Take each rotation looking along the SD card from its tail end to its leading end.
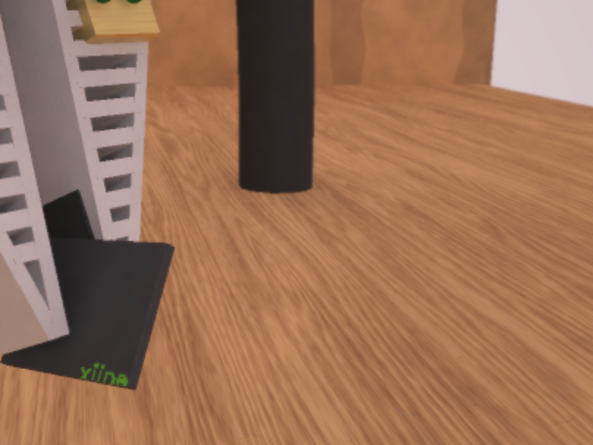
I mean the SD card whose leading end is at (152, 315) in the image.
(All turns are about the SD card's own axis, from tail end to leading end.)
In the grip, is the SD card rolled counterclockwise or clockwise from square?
counterclockwise
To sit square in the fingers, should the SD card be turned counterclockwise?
no
